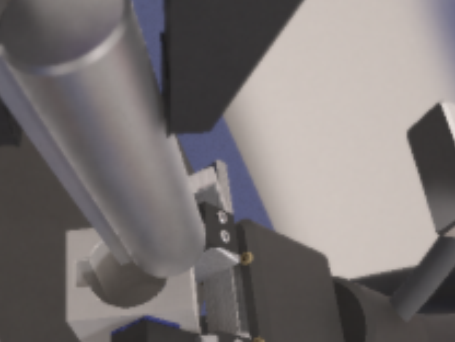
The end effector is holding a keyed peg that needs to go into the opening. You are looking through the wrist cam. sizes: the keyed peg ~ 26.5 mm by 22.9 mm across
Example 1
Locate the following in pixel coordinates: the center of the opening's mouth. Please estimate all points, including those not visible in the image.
(127, 268)
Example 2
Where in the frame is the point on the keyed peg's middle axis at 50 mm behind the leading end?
(130, 163)
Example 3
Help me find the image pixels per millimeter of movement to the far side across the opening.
2.8
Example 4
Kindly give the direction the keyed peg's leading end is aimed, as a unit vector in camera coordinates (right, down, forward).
[0.17, 0.41, 0.90]
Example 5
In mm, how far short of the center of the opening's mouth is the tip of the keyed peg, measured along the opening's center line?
12 mm
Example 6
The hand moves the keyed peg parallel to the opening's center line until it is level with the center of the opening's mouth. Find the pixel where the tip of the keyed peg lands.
(171, 259)
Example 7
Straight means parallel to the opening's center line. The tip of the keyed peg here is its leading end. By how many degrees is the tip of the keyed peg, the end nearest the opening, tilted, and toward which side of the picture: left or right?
5° to the right
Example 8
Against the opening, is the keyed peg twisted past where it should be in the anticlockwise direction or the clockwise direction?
anticlockwise
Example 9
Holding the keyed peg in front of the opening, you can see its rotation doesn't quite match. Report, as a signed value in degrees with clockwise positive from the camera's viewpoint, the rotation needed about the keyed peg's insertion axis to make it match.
+10 degrees
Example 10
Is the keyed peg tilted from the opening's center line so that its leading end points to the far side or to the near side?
far side
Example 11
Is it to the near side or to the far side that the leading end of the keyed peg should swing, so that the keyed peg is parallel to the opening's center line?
near side
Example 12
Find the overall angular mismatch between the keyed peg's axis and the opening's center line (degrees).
8°
